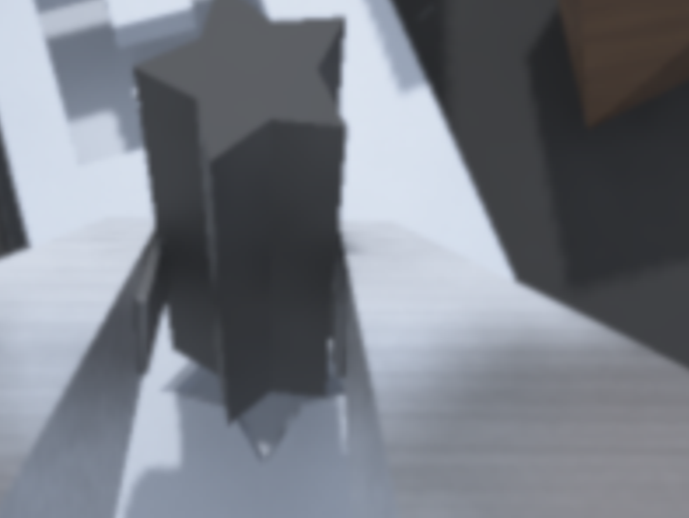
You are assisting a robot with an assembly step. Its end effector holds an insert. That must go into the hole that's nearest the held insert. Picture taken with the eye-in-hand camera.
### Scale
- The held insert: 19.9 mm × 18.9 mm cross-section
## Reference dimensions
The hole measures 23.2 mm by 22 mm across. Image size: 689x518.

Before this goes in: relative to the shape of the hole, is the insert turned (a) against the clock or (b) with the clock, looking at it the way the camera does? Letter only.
b

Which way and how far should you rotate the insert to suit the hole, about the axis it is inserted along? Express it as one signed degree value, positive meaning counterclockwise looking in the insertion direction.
+18°

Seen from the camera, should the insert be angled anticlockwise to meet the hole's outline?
Yes

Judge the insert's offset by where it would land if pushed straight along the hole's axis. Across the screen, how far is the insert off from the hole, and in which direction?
1.0 mm to the left

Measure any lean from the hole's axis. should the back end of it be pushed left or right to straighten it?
left

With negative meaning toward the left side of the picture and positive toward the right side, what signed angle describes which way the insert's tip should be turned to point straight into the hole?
+2°

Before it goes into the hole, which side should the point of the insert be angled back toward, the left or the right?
It should be angled back toward the right.
